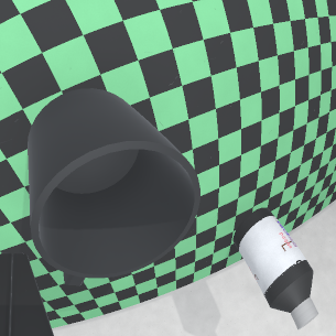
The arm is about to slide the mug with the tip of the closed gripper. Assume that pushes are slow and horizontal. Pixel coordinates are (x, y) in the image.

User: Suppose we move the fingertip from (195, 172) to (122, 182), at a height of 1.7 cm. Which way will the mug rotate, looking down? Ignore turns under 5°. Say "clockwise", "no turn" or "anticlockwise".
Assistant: clockwise
